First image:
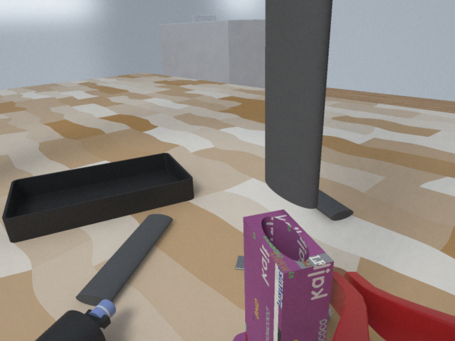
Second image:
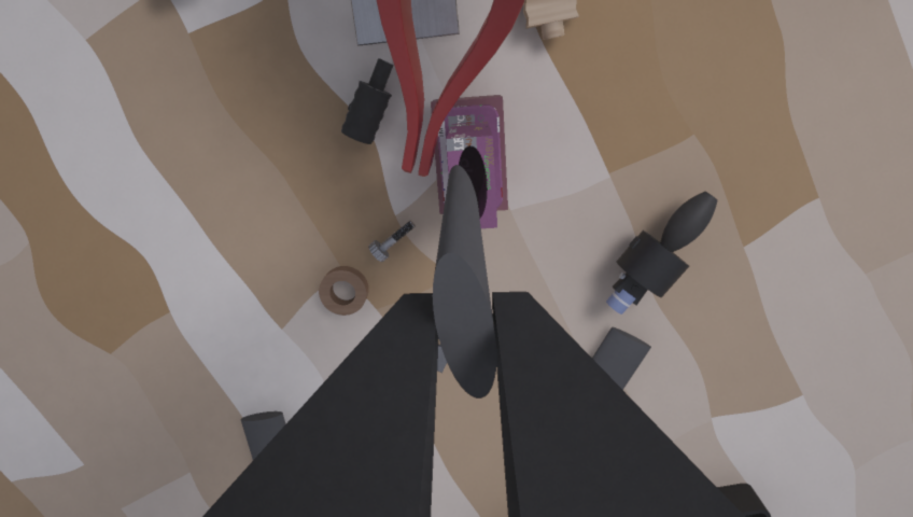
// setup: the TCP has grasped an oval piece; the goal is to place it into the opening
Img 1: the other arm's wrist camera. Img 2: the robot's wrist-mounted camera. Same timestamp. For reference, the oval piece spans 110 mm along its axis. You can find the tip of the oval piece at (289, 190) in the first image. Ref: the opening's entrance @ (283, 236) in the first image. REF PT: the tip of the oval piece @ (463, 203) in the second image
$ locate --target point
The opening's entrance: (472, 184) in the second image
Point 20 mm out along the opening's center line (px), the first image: (285, 181)
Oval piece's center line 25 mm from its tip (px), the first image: (291, 115)
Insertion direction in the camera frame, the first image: [0.04, 0.92, 0.39]
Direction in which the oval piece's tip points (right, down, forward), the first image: [0.04, 0.91, 0.41]
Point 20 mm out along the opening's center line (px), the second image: (472, 195)
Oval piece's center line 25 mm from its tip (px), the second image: (463, 218)
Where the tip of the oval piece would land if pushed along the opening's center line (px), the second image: (463, 194)
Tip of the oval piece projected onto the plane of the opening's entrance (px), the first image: (287, 229)
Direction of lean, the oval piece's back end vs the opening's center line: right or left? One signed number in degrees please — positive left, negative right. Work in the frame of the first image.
0
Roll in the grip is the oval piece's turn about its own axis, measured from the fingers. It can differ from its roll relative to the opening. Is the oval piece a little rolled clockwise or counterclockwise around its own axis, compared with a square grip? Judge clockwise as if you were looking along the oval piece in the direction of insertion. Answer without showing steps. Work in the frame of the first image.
Counterclockwise
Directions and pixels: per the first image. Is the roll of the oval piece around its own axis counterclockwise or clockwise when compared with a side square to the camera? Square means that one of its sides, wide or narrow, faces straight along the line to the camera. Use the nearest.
Counterclockwise
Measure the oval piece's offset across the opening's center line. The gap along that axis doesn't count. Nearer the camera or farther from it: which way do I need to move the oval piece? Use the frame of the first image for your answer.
Nearer the camera.
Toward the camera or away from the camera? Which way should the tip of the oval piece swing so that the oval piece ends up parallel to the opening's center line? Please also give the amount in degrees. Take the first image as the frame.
Toward, 1°
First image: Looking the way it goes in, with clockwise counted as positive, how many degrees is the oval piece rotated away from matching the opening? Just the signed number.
-8
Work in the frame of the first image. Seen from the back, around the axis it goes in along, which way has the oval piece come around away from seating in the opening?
Counterclockwise
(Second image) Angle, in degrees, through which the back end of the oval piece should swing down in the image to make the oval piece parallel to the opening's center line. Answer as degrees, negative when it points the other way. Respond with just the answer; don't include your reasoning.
1
